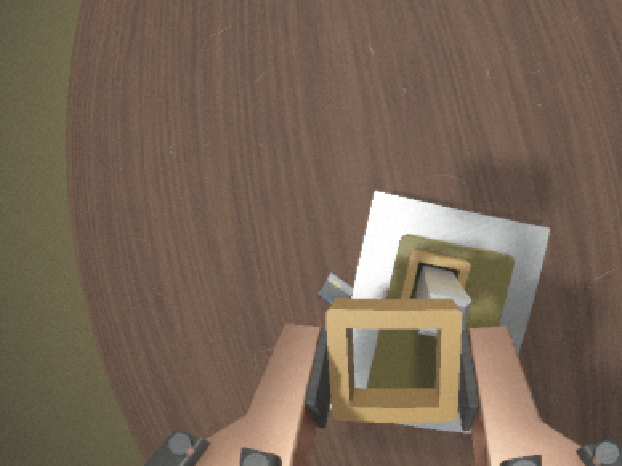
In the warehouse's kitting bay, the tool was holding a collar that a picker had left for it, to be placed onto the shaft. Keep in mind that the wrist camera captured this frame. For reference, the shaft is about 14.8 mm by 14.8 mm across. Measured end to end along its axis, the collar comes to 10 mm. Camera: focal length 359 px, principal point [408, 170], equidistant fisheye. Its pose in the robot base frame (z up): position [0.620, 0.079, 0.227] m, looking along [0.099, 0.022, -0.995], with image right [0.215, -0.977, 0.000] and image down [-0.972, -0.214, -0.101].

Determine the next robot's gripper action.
Twist the collar 12 deg clockwise, as seen from its tail end. Move the collar 15.3 mm to the right and 3.6 mm away from the viewer. Then guide it straight on.
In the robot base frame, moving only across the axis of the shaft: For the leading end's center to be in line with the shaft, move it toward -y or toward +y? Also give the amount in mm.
15.7 mm -y
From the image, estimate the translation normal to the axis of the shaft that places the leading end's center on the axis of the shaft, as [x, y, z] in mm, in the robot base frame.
[1.7, -15.7, 0.0]
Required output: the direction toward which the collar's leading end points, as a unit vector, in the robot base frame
[0.00, 0.02, -1.00]
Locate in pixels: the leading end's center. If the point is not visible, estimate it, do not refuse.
[394, 353]
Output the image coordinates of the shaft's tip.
[446, 319]
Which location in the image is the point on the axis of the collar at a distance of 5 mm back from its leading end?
[394, 362]
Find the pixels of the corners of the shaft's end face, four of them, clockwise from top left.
[433, 301], [465, 307], [458, 336], [426, 331]
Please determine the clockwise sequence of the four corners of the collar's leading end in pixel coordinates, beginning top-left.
[333, 297], [455, 297], [451, 401], [339, 400]
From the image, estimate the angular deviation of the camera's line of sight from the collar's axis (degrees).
24
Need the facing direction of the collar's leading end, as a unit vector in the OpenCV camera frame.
[-0.02, 0.10, 1.00]
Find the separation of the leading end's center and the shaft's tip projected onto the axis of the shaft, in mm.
32.5
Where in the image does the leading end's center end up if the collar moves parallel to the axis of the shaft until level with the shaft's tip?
[398, 315]
